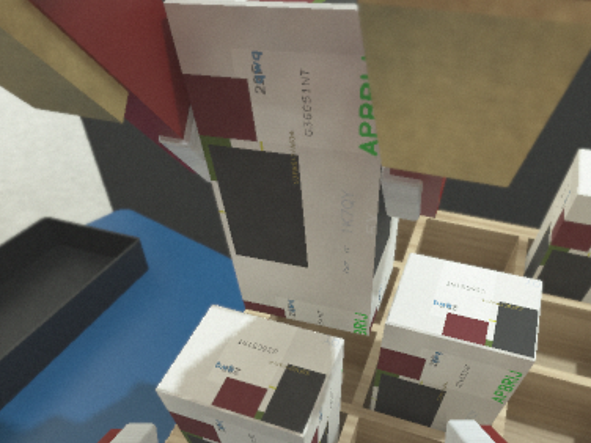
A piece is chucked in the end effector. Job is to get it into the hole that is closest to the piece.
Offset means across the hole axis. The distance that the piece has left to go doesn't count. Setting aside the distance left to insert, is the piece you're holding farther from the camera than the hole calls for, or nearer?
Nearer
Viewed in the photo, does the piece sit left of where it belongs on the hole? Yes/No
No
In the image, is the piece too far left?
No
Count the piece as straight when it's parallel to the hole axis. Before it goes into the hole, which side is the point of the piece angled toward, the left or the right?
It's angled toward the right.
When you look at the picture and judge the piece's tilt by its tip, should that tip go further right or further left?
The tip should go further left.
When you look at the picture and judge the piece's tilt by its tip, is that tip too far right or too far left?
The tip is too far right.
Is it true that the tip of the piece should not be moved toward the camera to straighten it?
Yes
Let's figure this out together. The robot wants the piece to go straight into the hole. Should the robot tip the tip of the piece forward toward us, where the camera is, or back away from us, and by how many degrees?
Back away from us, 2 degrees.
